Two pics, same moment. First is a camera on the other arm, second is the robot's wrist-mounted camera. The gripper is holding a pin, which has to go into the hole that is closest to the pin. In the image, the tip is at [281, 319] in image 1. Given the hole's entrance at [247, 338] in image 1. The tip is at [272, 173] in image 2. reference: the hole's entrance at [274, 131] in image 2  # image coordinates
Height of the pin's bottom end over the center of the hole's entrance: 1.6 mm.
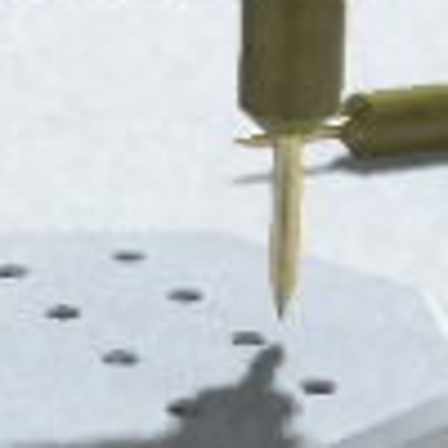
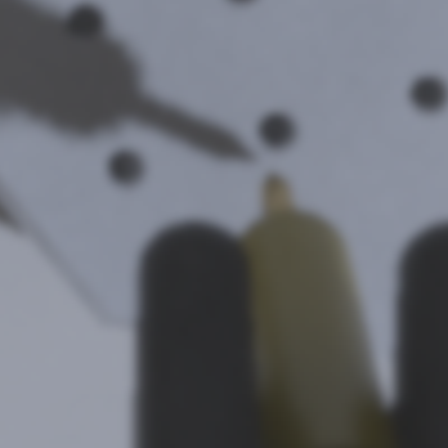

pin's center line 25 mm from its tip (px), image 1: [292, 29]
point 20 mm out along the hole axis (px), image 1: [255, 108]
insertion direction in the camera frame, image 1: [-0.01, 0.95, 0.30]
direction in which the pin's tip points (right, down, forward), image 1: [-0.01, 0.95, 0.30]
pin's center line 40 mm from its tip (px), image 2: [314, 396]
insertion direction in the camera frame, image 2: [-0.04, -0.44, 0.90]
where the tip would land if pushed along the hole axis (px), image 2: [270, 166]
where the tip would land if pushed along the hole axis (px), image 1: [280, 338]
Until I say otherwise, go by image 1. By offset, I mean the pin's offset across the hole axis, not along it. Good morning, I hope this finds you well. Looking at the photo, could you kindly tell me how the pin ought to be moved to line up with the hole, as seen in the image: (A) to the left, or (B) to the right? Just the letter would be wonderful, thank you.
A
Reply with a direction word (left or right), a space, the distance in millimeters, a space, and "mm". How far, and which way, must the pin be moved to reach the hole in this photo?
left 3 mm
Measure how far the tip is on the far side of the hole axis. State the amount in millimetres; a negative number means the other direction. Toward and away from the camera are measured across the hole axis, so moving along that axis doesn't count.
0
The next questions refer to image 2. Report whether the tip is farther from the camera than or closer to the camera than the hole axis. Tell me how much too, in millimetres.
farther, 3 mm
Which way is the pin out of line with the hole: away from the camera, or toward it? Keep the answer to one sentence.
It is out of line away from the camera.
